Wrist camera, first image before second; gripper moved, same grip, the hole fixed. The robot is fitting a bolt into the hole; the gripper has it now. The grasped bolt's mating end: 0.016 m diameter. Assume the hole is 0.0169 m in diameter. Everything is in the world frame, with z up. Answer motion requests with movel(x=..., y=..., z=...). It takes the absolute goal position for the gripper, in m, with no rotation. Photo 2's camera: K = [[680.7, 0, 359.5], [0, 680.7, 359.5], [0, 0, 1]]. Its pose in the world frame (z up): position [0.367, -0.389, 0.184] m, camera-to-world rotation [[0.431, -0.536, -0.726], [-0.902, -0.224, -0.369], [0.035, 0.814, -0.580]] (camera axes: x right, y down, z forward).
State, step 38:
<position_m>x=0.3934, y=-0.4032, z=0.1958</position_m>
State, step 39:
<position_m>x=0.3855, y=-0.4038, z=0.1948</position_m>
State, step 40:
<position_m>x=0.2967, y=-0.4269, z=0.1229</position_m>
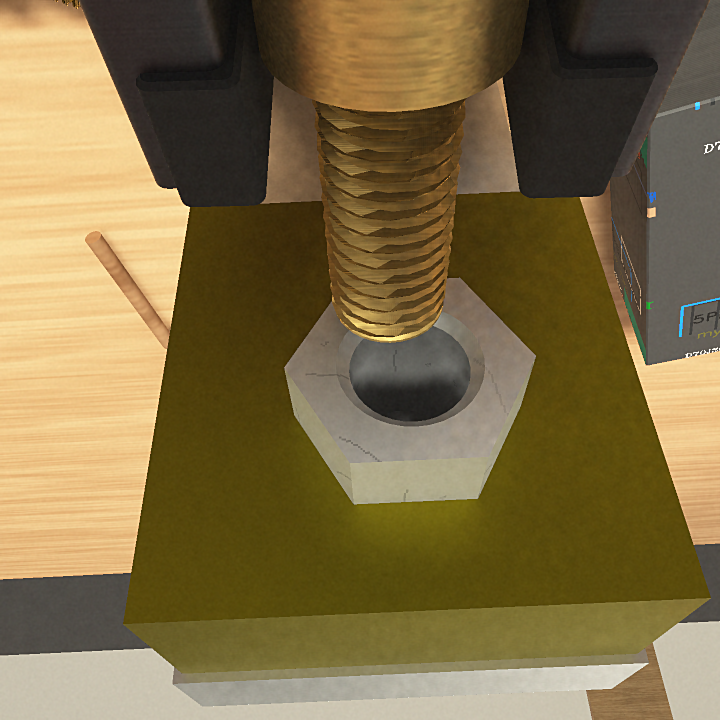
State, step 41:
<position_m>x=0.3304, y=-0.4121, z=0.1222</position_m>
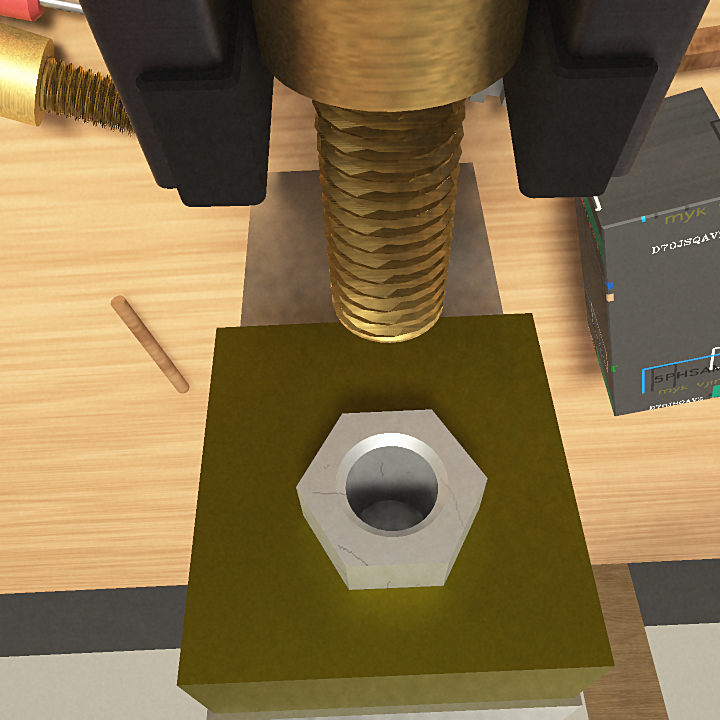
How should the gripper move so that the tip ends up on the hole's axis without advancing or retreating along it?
movel(x=0.3305, y=-0.4123, z=0.1310)
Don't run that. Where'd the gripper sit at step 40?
x=0.2967, y=-0.4269, z=0.1229
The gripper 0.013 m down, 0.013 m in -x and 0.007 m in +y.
movel(x=0.3174, y=-0.4051, z=0.1092)
